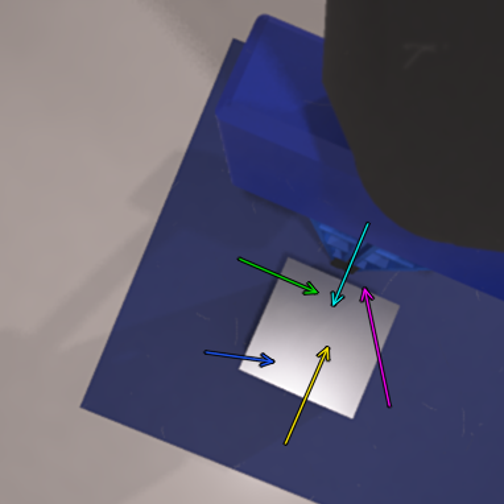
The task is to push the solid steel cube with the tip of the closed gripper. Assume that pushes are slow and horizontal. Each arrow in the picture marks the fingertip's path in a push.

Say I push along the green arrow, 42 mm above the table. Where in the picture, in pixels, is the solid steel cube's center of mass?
(314, 338)

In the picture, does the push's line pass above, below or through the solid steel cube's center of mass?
Above it

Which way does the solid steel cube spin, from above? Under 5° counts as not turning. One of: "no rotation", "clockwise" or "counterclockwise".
clockwise
